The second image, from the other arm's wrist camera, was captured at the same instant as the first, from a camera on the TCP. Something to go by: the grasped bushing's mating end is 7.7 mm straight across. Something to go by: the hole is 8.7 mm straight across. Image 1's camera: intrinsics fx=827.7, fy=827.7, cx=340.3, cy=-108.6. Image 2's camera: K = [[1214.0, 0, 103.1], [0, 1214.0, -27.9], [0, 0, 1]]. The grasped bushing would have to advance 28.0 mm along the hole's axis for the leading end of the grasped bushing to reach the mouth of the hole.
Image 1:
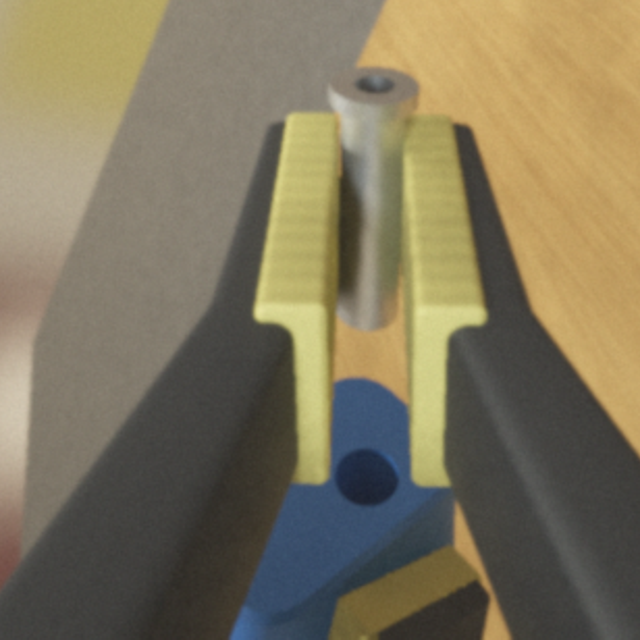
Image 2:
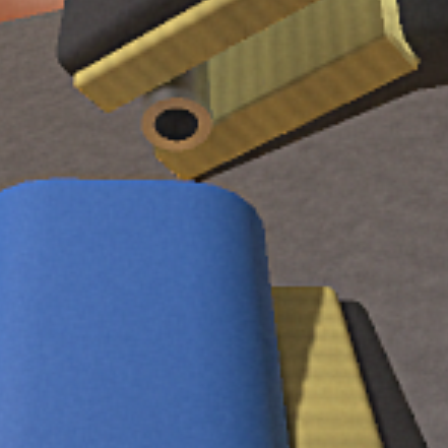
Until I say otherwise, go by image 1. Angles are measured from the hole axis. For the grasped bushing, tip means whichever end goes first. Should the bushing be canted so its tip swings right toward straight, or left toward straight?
Right

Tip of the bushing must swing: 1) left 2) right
2

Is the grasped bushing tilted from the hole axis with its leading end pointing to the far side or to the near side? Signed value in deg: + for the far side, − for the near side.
0

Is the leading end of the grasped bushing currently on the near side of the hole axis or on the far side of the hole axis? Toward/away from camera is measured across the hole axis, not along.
near side

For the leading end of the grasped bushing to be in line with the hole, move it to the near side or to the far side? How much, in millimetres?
far side, 2.7 mm

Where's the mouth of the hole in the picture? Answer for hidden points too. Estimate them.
[367, 476]

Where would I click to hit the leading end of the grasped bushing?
[367, 308]

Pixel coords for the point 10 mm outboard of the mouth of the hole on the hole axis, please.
[366, 413]

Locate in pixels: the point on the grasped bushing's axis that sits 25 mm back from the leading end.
[373, 122]

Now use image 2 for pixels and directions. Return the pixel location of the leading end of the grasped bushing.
[176, 124]

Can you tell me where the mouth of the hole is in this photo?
[160, 349]

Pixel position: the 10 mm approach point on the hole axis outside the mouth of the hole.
[158, 263]

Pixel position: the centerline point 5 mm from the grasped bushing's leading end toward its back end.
[175, 94]

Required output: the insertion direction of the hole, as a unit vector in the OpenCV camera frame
[-0.02, 0.60, -0.80]

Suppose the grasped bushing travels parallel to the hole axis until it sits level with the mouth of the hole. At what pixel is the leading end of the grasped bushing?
[185, 339]

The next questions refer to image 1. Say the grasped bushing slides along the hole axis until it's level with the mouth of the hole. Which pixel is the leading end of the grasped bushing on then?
[368, 495]
